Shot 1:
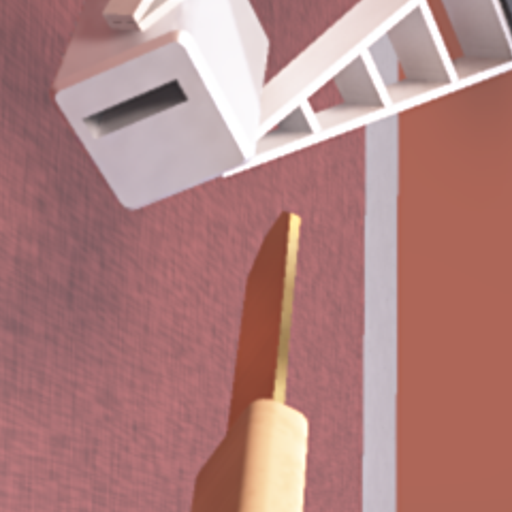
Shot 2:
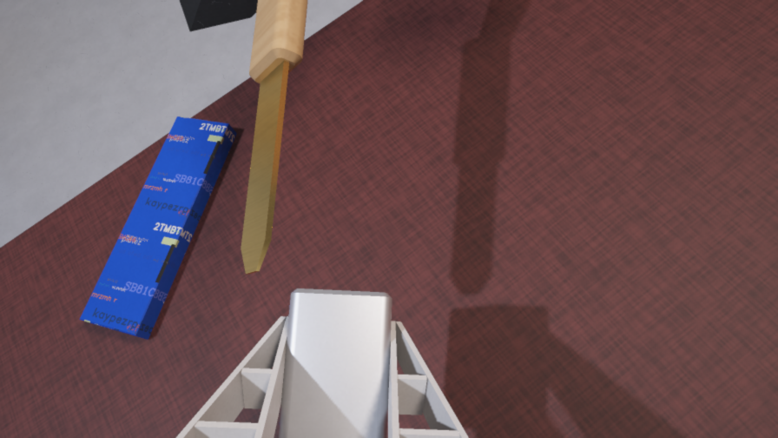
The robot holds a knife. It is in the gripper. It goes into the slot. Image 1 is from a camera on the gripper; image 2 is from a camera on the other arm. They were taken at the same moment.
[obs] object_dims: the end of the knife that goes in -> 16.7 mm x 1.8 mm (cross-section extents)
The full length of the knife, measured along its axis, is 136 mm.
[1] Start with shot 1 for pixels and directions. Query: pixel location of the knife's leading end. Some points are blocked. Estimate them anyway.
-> [275, 225]
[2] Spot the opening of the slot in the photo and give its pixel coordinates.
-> [135, 109]
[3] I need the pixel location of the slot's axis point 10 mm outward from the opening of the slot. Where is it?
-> [127, 136]
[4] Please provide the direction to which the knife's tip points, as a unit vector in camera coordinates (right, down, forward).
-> [0.01, -0.68, 0.74]
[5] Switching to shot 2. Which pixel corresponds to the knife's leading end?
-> [252, 272]
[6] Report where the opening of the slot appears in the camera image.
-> [357, 297]
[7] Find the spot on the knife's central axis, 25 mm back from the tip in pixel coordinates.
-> [261, 187]
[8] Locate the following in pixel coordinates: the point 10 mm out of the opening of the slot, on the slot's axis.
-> [359, 265]
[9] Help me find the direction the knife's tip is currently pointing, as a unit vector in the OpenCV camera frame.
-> [-0.04, 0.96, -0.27]
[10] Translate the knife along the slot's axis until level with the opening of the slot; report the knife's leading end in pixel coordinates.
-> [250, 286]
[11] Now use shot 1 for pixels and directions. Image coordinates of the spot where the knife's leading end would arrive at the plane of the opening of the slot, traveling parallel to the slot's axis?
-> [276, 214]
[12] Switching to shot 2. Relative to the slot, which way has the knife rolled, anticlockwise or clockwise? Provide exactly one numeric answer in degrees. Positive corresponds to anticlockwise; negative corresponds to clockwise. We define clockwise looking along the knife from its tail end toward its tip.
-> 34
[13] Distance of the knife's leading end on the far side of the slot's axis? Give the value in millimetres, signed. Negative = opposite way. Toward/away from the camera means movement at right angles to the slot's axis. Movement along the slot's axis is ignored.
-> -10.4
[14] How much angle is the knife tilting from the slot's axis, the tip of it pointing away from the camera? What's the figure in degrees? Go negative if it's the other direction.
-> 0
